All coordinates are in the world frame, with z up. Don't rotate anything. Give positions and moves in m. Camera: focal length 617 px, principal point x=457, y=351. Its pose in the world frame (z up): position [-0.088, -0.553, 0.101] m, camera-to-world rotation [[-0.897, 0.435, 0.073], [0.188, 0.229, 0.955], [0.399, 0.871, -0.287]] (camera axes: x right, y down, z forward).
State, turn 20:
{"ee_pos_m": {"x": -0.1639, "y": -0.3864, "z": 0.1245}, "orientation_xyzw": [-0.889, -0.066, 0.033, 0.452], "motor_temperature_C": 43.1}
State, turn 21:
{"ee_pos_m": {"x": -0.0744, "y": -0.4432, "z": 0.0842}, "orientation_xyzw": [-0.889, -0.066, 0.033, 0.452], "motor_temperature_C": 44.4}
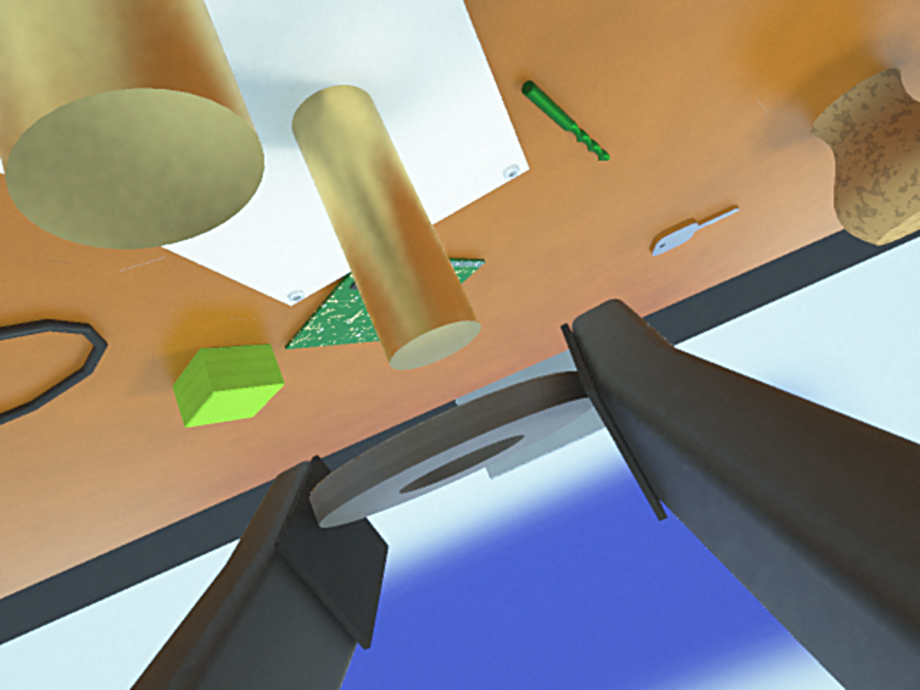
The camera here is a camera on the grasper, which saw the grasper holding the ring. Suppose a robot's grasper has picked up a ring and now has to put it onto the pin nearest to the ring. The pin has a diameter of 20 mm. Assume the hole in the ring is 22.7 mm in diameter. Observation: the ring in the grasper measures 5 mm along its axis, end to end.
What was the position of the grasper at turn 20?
{"x": -0.1639, "y": -0.3864, "z": 0.1245}
